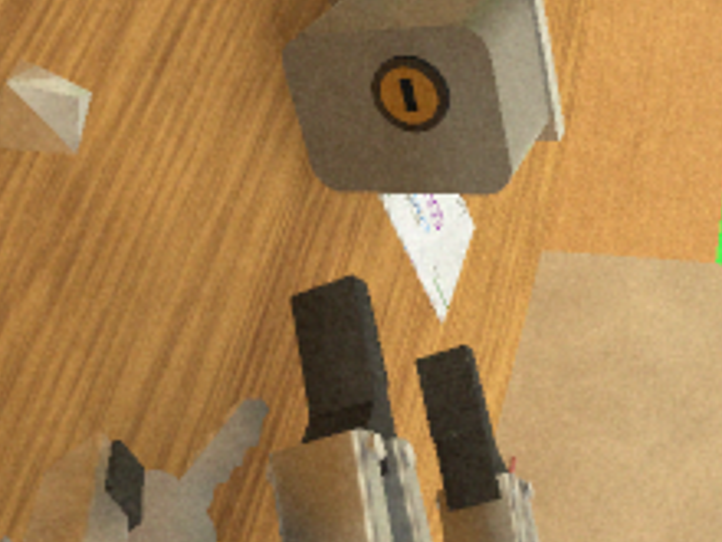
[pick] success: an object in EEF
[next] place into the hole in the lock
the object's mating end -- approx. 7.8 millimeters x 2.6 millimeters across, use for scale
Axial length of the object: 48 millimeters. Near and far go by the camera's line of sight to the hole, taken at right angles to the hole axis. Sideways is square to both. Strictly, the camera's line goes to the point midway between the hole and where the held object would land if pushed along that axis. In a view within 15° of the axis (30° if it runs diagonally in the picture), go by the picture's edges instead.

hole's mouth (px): (408, 95)
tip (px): (261, 406)
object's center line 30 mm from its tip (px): (176, 513)
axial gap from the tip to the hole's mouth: 77.5 mm
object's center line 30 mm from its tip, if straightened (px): (178, 514)
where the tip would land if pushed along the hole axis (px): (414, 205)

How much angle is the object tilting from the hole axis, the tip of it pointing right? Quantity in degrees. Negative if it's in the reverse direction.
+1

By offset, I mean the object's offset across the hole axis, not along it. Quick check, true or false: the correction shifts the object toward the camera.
True

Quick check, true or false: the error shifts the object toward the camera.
False

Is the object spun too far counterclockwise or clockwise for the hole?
Counterclockwise

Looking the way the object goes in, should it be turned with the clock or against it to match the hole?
With it

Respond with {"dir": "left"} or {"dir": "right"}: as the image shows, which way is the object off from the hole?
{"dir": "right"}
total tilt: 1°
